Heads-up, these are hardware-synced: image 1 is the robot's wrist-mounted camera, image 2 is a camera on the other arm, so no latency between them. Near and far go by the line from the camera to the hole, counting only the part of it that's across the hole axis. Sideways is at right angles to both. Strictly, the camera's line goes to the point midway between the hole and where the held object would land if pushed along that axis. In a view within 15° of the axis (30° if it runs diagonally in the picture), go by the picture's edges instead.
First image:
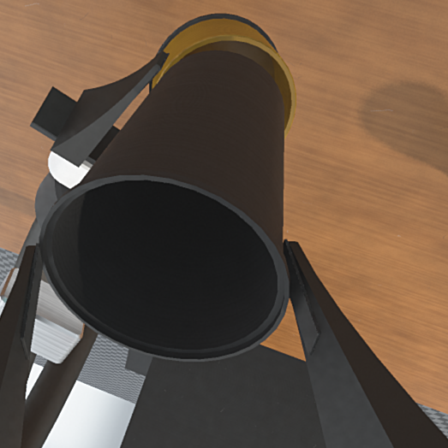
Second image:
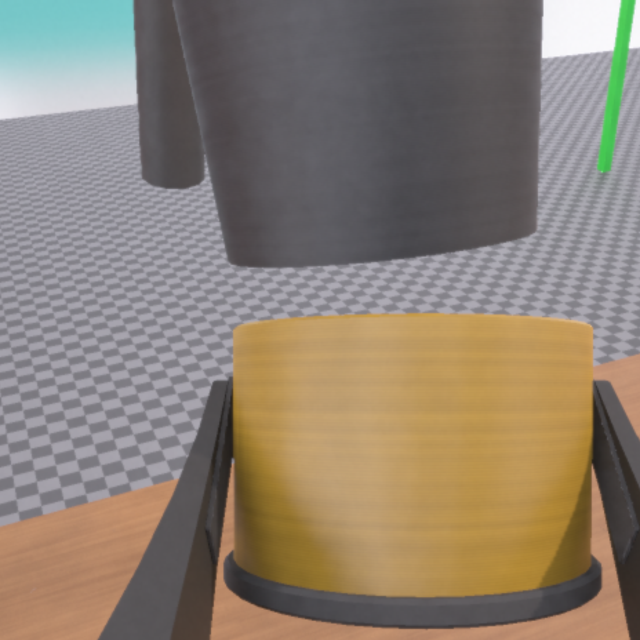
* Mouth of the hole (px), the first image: x=222, y=111
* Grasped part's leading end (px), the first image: x=215, y=117
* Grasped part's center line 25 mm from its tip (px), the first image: x=201, y=155
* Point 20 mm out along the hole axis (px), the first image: x=228, y=130
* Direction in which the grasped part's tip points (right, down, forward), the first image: [0.30, -0.66, 0.69]
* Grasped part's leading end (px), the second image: x=380, y=243
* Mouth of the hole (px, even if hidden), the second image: x=410, y=329
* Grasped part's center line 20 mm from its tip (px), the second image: x=367, y=100
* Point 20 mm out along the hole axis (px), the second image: x=410, y=194
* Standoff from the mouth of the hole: 12.8 mm
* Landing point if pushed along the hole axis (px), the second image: x=380, y=329
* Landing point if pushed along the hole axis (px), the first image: x=212, y=105
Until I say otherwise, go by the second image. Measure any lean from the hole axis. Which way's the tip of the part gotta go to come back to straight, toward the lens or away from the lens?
Toward
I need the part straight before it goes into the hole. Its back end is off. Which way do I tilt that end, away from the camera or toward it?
Away from the camera.
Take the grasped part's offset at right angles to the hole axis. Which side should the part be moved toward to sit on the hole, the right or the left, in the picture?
right
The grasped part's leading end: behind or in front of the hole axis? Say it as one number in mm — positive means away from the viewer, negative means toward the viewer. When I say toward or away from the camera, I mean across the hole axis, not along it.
-0.5
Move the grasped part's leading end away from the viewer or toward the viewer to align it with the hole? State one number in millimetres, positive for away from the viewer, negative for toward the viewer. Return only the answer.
0.5
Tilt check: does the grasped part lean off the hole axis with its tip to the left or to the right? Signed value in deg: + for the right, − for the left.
5
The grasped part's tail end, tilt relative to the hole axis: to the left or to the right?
Left
